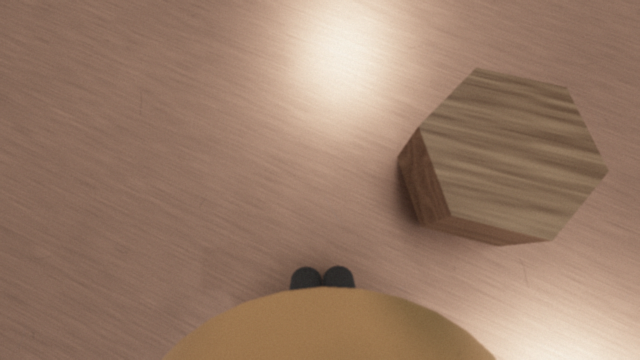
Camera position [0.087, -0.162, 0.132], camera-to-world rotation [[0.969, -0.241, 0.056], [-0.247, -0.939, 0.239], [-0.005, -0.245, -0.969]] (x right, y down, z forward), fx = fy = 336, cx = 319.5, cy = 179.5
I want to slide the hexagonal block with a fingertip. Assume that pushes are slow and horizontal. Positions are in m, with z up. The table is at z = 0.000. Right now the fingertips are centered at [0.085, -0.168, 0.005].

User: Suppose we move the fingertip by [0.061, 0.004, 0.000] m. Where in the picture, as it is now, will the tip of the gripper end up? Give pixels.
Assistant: [478, 227]

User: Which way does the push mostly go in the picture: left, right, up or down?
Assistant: right

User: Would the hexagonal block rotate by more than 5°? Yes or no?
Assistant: Yes
